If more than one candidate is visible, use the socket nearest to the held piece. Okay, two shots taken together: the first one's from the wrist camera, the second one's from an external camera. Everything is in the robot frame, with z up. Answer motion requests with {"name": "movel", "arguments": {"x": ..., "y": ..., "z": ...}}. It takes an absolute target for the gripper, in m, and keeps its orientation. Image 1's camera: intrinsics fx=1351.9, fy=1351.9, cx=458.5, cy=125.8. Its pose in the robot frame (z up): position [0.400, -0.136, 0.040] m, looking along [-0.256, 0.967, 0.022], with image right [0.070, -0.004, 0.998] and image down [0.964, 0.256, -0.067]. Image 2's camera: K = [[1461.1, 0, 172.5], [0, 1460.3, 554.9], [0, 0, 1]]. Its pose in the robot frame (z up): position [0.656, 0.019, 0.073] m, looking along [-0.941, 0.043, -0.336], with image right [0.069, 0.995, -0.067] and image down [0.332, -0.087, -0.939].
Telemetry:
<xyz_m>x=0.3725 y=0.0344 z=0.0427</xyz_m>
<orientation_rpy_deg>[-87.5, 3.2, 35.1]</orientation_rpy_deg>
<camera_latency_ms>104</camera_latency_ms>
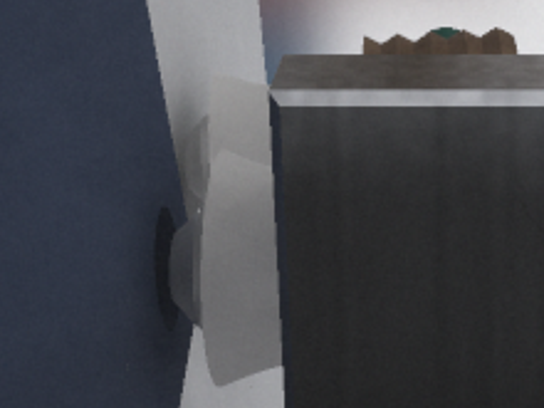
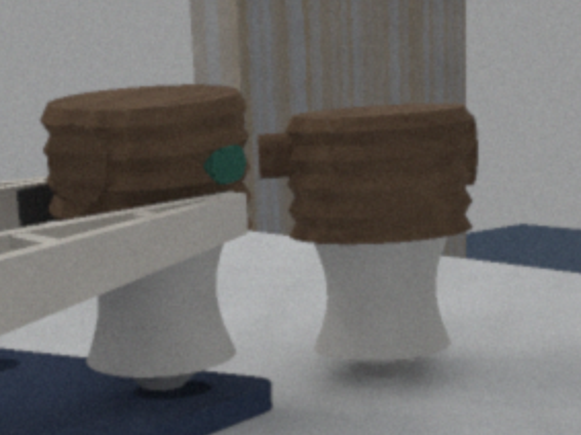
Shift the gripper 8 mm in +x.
{"name": "movel", "arguments": {"x": 0.3805, "y": 0.0344, "z": 0.0427}}
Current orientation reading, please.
[-87.5, 3.2, 35.1]
